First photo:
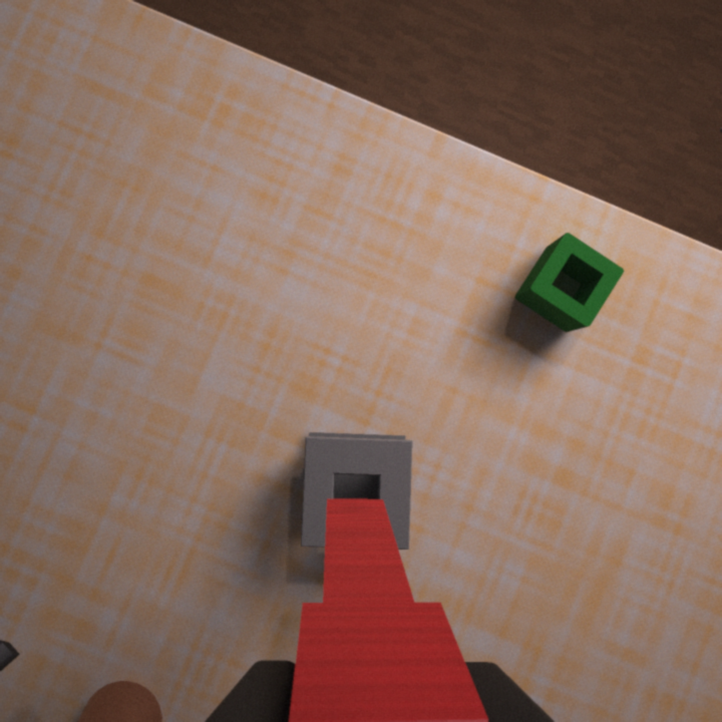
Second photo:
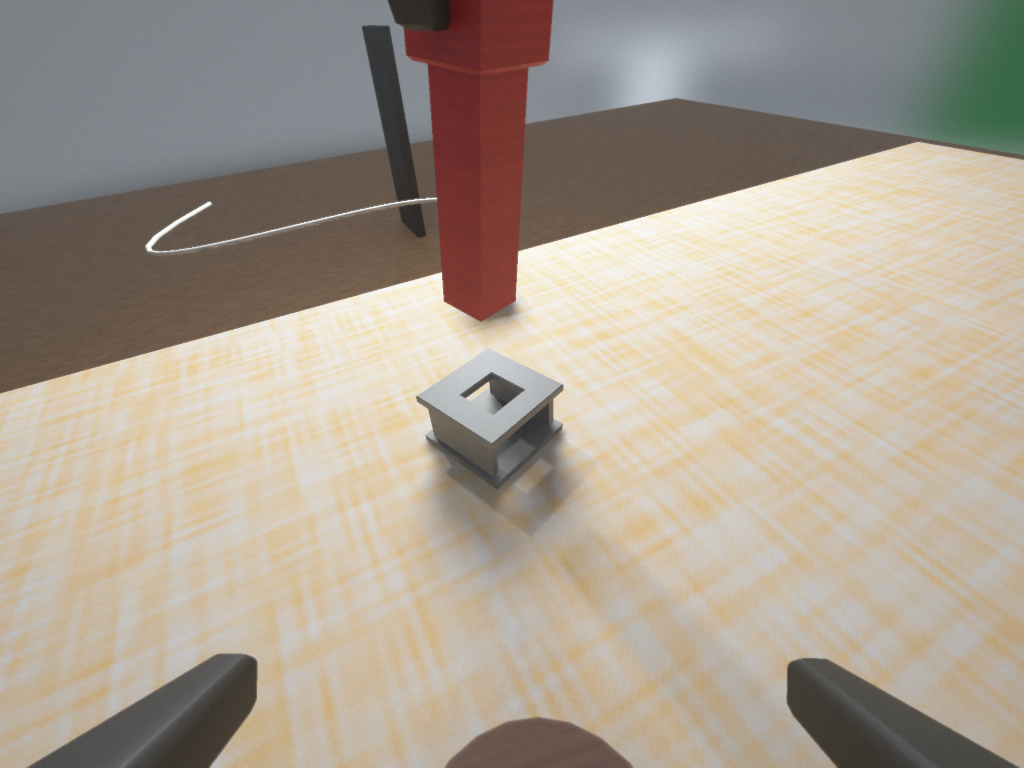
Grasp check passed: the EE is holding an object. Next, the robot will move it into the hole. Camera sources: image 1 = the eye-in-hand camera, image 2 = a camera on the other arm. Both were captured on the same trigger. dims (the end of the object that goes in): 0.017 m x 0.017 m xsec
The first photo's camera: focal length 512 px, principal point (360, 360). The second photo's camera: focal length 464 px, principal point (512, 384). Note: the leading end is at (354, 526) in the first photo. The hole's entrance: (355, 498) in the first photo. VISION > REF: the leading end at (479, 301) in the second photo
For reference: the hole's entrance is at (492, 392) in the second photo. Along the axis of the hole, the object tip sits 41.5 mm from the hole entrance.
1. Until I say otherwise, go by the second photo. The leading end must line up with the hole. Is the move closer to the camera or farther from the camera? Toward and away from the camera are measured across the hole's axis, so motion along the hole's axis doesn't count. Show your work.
Leading end at (479, 301), hole at (492, 392)
Gap along the axis ≈ 41.5 mm
Pushed straight in, it lands at (490, 394)
Its miss has a component of 2.0 px closer to the camera
Scale that way ≈ 1.66 px/mm
Offset = 2.0 / 1.66 = 1.2 mm
So: Farther

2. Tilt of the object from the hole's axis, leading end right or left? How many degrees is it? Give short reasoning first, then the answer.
Leading end at (479, 301)
50 mm back along its center line: (478, 138)
If it were straight, that would be at (461, 135)
The difference has a component of 16.5 px right
At about 3.79 px/mm, that's 16.5 / 3.79 = 4.4 mm
Its rear end leans asin(4.4 / 50) = 5° that way, so its leading end points left
So: 5° left

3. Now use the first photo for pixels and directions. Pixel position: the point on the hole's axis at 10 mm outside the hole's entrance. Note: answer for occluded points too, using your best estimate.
(356, 503)

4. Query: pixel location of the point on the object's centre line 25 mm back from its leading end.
(358, 562)

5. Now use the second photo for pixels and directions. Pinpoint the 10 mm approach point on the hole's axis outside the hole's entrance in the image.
(490, 372)

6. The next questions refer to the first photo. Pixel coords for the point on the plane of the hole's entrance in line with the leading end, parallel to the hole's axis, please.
(351, 498)

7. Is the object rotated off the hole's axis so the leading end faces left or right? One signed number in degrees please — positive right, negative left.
-1
